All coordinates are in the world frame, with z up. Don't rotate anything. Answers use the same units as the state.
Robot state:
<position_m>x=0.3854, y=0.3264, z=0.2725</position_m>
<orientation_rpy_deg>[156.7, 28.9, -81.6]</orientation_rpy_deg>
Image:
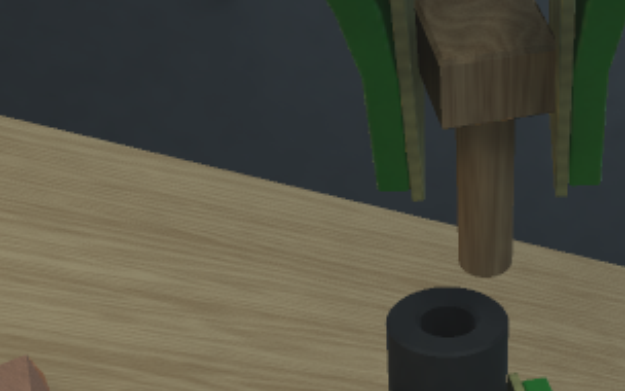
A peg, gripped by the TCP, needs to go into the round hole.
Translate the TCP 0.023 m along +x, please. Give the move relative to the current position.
x=0.0230, y=0.0000, z=0.0000
